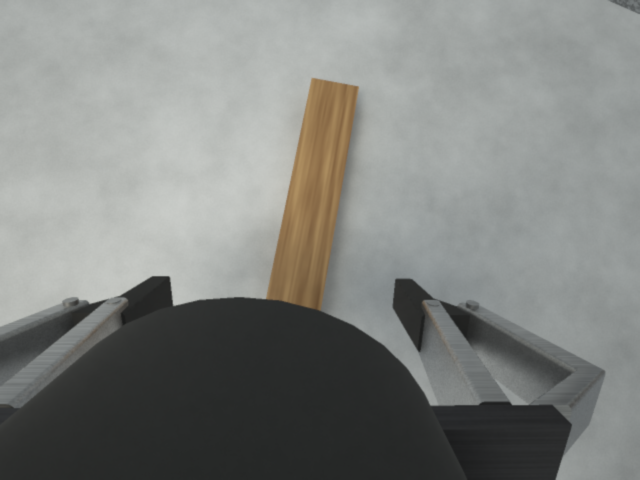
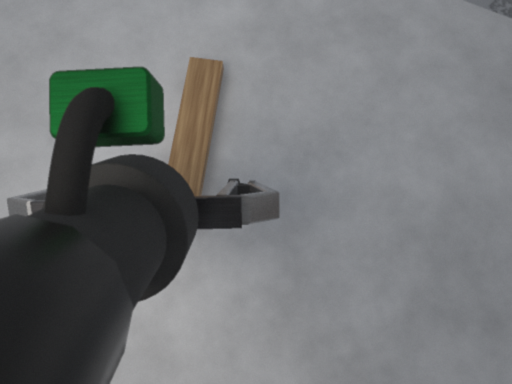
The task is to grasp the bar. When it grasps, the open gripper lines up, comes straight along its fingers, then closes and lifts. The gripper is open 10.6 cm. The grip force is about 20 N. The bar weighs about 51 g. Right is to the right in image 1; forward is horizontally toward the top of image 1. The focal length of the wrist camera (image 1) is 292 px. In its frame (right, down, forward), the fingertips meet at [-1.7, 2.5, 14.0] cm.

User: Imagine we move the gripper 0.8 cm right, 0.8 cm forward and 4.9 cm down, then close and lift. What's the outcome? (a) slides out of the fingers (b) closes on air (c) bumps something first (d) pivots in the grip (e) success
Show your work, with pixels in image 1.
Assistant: Open fingertips: [219, 279] and [383, 281]
Their height above the table: 0.8 cm
Way in: clear.
The fingers overlap it by 1.2 cm from their tips.
Width at the pads: 3.6 cm
Once gripped, the pads press on it about 10° from head-on.
Weight: about 51 g
Center of mass: [314, 194]
The pads can hold that.
Answer: e
